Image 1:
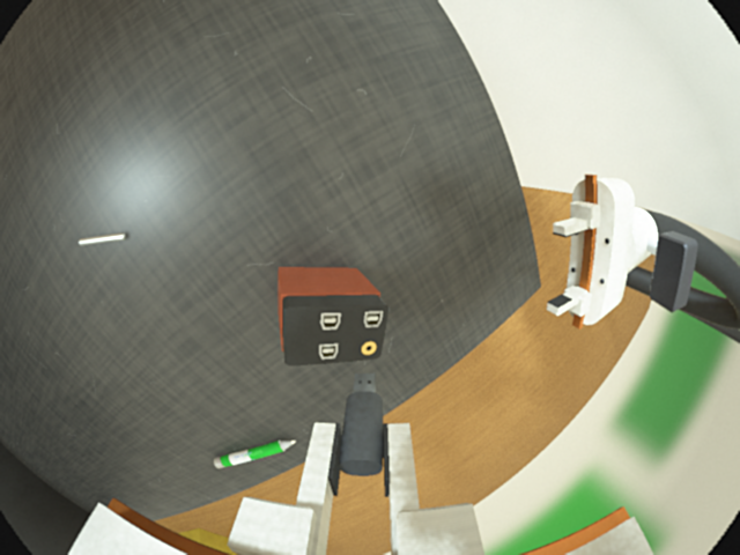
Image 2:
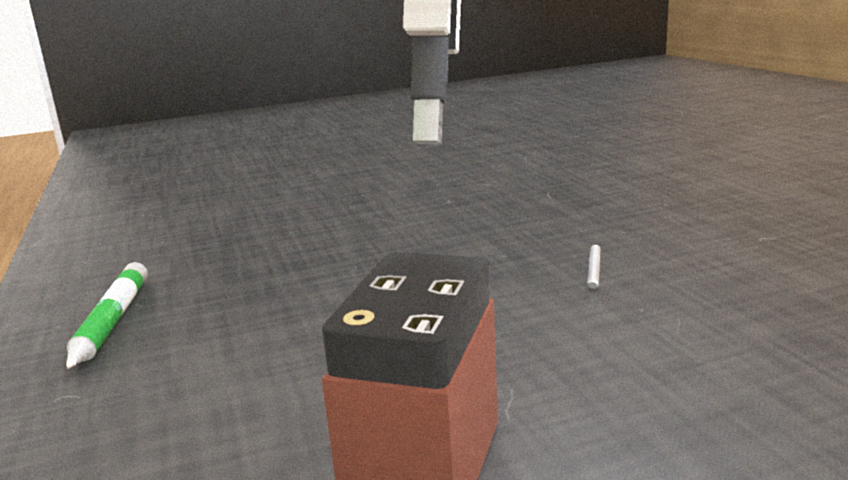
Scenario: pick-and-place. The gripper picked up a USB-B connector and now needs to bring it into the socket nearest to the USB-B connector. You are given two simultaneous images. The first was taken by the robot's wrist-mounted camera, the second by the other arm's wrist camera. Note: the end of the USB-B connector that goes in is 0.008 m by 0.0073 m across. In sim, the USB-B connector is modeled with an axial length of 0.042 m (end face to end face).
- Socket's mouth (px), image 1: (330, 321)
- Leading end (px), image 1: (365, 379)
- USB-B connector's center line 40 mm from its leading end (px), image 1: (361, 464)
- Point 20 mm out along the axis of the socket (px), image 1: (339, 341)
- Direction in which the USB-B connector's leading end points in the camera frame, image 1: [0.02, -0.31, 0.95]
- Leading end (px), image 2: (427, 142)
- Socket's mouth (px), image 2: (445, 286)
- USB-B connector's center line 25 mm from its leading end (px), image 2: (430, 55)
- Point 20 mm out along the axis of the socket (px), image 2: (441, 227)
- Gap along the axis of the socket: 47 mm
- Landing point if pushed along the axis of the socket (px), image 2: (436, 291)
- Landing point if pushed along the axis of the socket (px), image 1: (337, 323)
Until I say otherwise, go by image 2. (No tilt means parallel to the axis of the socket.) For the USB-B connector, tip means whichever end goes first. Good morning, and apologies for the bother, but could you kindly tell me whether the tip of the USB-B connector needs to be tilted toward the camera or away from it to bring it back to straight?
Away
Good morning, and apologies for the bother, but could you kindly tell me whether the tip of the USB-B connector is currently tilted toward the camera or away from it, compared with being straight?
Toward
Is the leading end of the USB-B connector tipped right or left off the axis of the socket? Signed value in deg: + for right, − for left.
-5.8
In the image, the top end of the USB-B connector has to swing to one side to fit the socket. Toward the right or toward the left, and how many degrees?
Toward the left, 5.8°
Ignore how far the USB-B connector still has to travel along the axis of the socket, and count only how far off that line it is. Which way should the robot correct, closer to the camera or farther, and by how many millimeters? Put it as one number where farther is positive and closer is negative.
+3 mm
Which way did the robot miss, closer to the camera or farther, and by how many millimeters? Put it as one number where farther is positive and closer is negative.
-3 mm
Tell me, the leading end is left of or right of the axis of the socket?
Left
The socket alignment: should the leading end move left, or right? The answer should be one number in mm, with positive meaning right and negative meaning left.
3
